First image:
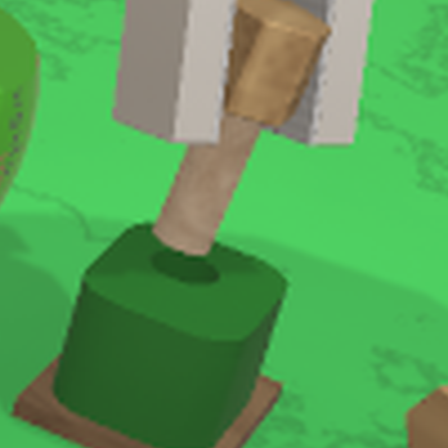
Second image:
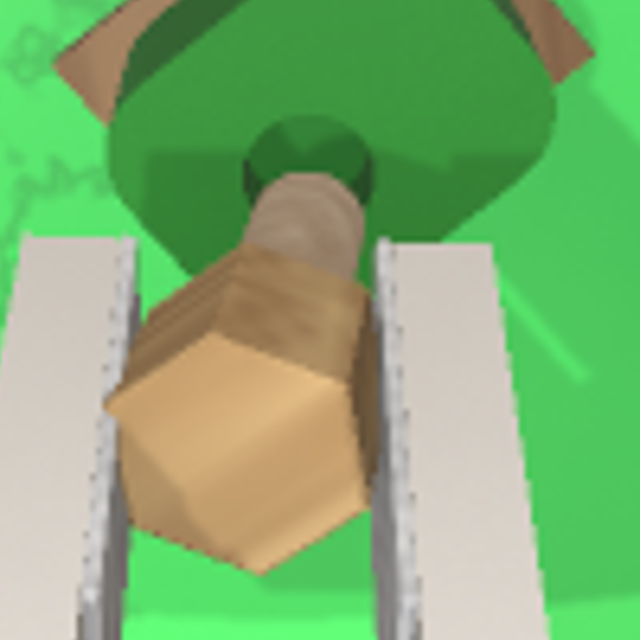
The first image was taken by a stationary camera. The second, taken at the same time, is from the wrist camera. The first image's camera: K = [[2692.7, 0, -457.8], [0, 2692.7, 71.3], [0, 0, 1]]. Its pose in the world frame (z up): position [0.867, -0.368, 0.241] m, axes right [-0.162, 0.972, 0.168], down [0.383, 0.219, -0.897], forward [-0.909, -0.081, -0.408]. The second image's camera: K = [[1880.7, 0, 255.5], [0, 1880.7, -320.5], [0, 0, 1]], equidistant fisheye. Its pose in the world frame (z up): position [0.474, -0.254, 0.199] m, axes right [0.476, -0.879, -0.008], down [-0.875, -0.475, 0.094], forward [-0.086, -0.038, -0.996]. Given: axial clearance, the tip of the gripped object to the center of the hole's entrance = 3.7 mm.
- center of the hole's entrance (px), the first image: [184, 267]
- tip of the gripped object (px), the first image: [180, 240]
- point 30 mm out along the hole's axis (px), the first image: [230, 119]
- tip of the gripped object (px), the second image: [308, 224]
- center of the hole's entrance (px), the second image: [309, 176]
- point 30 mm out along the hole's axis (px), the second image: [316, 306]
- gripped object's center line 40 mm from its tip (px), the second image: [248, 421]
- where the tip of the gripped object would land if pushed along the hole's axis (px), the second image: [307, 209]
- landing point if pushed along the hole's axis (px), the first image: [175, 258]
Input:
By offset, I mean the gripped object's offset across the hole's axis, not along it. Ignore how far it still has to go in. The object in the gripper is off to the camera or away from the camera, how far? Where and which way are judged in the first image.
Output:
Away from the camera, 2.7 mm.
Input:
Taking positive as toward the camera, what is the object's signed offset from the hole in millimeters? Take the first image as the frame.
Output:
-2.7 mm
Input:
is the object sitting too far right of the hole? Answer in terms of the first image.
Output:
no
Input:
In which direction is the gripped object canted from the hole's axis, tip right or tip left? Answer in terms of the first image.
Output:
left
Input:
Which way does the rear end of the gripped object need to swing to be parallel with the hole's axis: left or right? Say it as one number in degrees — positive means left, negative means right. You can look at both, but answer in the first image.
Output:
6
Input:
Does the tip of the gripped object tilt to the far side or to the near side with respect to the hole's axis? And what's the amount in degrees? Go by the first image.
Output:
near side, 5°
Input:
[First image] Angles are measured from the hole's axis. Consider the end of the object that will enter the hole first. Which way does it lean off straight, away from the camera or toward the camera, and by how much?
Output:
Toward the camera, 5°
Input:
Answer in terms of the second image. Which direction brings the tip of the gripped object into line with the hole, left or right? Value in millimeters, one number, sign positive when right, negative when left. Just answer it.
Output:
0.3
